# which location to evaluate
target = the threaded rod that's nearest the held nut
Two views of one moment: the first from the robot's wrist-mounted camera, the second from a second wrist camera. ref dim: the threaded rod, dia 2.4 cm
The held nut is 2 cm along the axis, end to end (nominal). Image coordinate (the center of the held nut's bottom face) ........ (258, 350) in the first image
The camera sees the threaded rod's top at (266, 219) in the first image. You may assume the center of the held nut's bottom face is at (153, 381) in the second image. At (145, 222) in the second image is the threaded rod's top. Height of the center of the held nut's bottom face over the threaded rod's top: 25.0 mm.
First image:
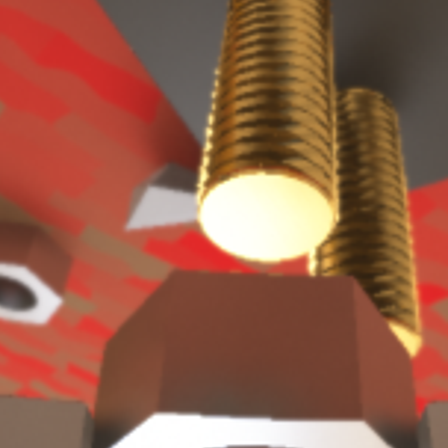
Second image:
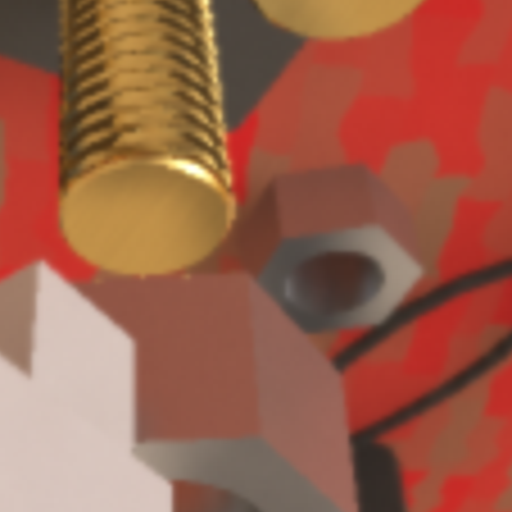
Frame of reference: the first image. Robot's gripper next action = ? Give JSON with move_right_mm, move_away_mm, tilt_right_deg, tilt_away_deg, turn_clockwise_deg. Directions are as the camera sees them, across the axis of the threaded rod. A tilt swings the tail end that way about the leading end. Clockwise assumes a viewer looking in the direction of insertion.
{"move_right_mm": 0.0, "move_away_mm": 0.0, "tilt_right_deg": -2, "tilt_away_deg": 1, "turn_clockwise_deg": 0}
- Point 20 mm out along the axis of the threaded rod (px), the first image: (260, 321)
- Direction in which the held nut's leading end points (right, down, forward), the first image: [0.02, -0.60, 0.80]
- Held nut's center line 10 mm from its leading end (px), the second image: (154, 454)
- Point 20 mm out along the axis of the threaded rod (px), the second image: (151, 347)
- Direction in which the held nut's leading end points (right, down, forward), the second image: [0.01, -0.77, 0.64]
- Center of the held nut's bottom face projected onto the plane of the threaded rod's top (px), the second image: (145, 222)
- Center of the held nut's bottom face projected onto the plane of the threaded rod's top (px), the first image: (266, 219)
